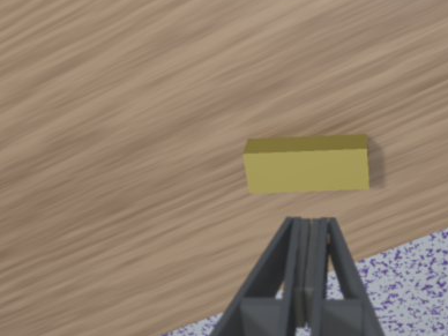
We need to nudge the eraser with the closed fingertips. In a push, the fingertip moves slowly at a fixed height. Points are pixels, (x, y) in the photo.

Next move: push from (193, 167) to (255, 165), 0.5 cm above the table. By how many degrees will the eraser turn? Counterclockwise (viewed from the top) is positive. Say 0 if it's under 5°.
0

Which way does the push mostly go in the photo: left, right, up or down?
right
